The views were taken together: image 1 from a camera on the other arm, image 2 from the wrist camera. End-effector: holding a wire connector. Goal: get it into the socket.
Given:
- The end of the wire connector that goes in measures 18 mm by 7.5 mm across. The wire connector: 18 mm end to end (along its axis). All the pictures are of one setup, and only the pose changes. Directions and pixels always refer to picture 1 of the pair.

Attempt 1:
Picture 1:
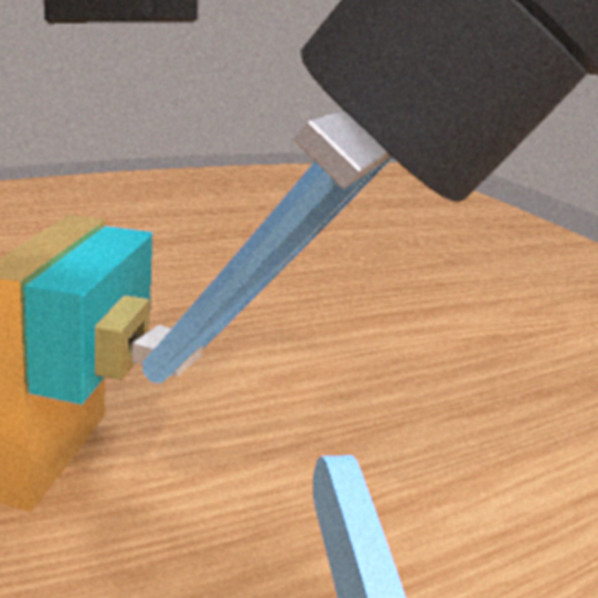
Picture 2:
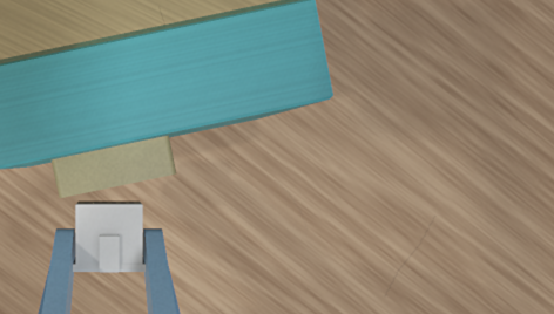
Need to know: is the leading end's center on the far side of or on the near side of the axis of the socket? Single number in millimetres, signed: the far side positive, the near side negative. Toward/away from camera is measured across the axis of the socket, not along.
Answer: -3
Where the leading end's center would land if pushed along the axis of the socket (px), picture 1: (133, 340)
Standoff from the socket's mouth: 5 mm

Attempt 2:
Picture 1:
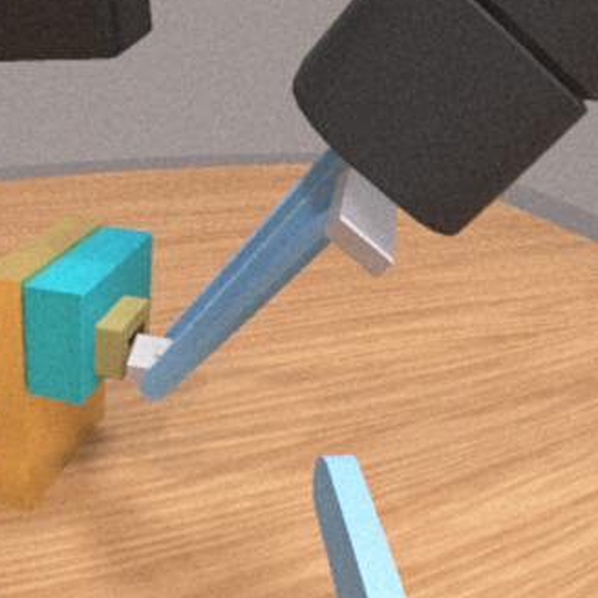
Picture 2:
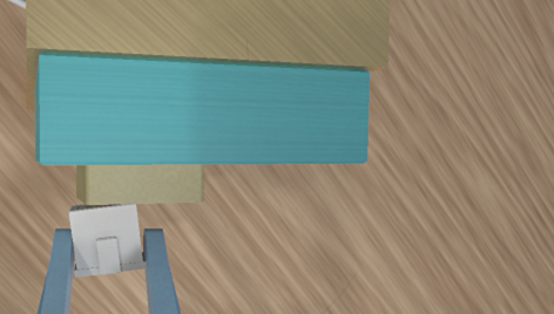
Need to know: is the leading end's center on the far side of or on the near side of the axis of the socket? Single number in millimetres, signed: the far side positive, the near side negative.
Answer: -6
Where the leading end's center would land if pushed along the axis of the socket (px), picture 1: (127, 356)
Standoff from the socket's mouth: 2 mm

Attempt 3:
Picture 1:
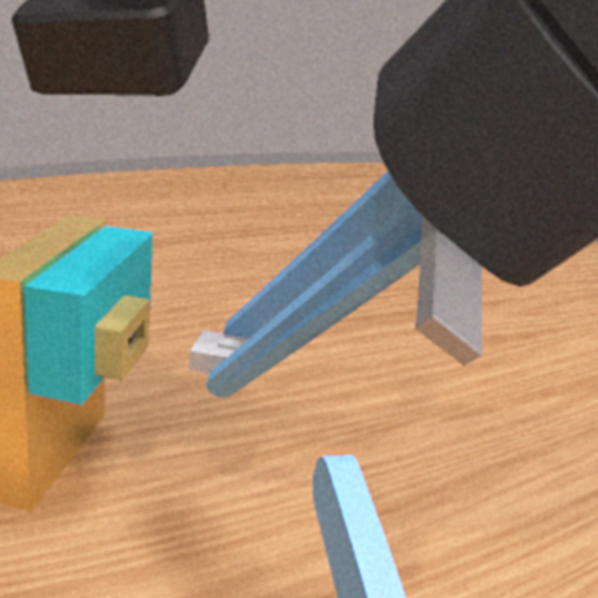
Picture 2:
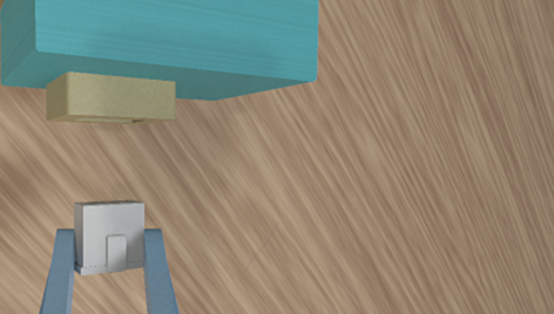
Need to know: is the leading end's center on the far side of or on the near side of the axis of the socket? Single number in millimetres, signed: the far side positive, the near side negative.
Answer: 0
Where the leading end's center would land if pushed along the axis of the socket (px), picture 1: (136, 338)
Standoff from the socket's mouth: 23 mm

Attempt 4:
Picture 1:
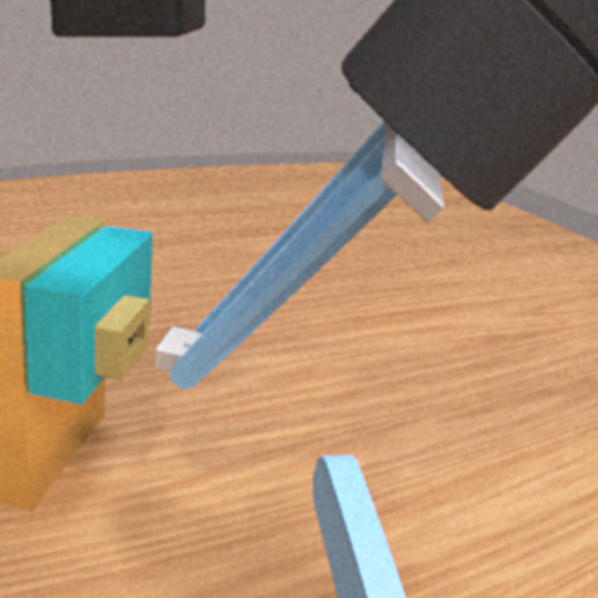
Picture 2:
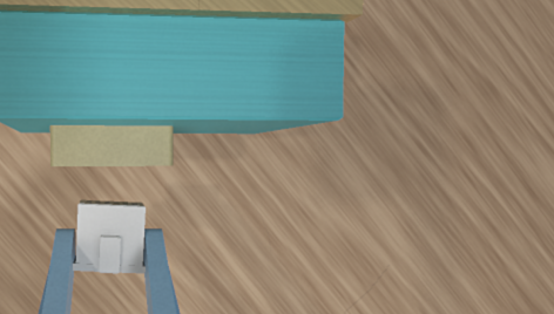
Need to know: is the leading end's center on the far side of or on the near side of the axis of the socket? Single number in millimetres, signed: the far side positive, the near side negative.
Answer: 1
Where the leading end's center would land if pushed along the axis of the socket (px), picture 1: (136, 341)
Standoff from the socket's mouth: 10 mm

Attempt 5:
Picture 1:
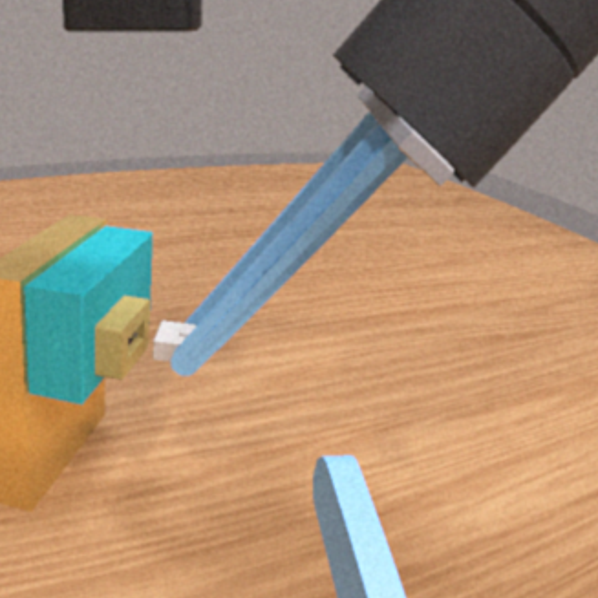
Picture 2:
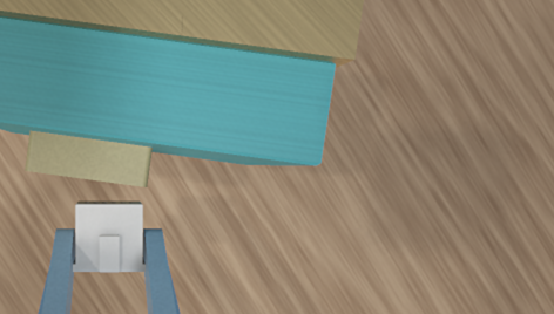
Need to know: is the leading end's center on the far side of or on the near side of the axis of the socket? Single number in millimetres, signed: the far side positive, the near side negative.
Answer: 7
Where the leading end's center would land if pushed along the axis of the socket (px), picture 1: (141, 336)
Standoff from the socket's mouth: 6 mm

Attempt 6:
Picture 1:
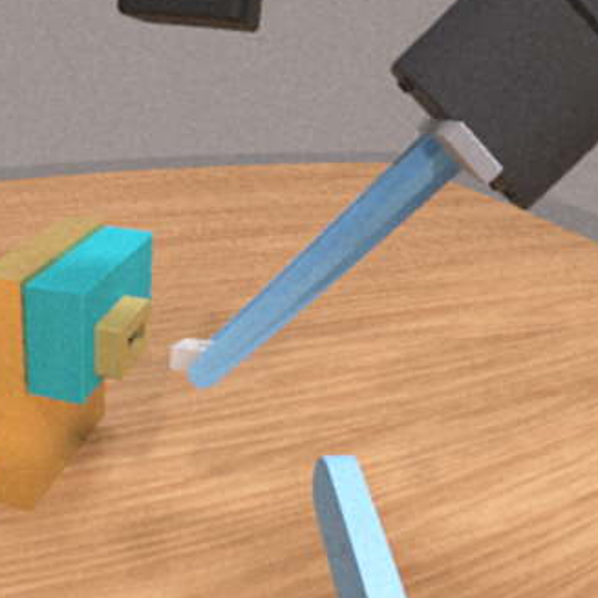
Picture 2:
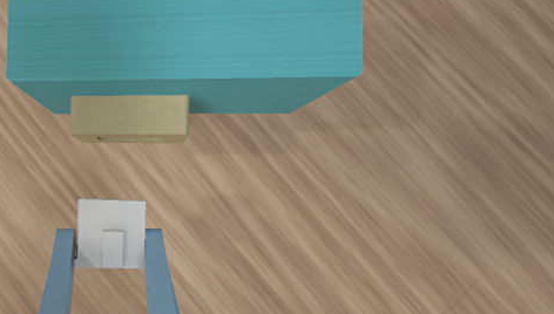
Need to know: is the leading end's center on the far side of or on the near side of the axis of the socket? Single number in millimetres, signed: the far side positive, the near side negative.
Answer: -5
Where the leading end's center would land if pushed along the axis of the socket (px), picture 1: (131, 344)
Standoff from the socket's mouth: 17 mm
